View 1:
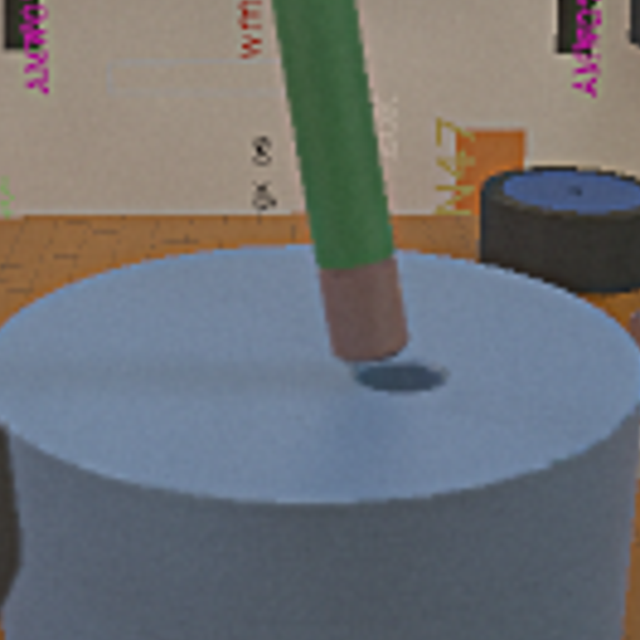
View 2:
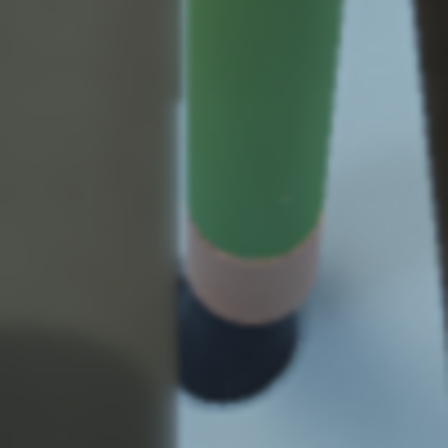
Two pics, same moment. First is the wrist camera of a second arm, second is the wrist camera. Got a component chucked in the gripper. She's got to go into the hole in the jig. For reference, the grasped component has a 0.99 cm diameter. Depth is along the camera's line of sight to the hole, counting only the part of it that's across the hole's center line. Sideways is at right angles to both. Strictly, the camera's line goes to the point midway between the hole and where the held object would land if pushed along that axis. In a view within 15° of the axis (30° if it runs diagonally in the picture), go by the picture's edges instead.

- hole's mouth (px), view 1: (400, 373)
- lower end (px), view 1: (371, 353)
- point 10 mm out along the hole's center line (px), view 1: (402, 298)
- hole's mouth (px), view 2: (224, 324)
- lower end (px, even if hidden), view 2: (251, 262)
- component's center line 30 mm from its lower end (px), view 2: (260, 76)
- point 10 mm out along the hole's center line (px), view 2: (199, 273)
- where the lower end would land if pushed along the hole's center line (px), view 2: (259, 279)
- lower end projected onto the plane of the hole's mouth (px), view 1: (371, 378)
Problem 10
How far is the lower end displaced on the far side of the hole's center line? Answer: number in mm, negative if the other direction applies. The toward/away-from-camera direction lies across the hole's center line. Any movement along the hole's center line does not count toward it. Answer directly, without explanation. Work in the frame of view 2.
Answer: 1.8
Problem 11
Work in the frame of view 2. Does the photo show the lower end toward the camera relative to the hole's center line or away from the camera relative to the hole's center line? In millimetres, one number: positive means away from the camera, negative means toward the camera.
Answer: 1.8
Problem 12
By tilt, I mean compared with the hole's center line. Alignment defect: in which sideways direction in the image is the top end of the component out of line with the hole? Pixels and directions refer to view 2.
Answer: Right
